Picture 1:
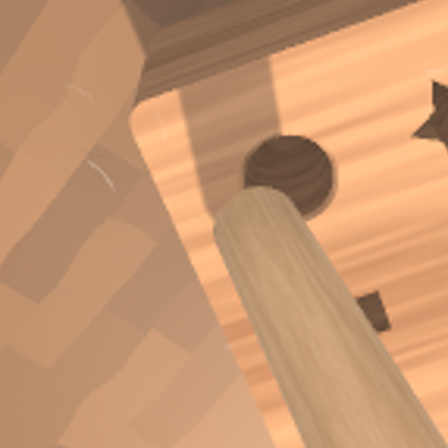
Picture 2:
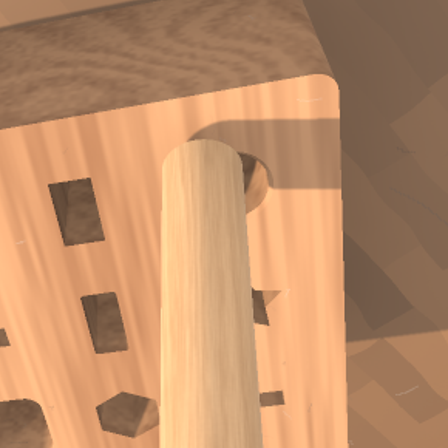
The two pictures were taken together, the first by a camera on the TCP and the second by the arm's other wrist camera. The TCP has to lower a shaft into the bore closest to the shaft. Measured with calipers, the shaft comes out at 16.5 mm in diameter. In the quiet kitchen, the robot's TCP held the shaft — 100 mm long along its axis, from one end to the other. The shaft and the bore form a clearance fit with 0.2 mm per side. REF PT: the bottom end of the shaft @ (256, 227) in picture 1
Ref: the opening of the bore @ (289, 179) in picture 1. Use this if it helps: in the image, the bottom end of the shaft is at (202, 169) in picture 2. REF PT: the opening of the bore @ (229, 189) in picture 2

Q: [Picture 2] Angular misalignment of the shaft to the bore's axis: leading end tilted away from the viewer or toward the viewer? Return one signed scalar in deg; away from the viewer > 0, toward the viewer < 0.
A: -11
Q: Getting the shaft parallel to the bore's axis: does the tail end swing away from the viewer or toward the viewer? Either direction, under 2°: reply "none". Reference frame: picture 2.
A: toward
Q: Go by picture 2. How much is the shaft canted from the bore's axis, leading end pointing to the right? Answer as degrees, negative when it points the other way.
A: 5
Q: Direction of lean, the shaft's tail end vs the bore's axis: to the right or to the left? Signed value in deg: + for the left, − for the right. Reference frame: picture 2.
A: 5
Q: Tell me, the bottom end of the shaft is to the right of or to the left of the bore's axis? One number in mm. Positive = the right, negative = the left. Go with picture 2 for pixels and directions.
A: -5.0
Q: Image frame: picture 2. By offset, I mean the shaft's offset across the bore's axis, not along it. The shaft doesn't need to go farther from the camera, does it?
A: Yes, it does.
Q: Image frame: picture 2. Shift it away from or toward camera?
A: Away
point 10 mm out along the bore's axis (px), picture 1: (292, 200)
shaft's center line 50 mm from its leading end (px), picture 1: (334, 373)
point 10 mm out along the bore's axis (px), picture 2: (234, 215)
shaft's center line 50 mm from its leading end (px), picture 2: (208, 369)
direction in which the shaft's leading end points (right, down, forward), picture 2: [0.08, -0.78, 0.62]
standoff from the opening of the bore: 4.1 mm
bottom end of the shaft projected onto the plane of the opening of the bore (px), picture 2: (200, 159)
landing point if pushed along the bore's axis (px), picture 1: (256, 218)
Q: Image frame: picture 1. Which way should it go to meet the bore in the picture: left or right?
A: Right
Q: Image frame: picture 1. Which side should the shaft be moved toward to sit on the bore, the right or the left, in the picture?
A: right
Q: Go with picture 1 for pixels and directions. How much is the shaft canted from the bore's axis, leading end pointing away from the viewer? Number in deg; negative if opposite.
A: -1
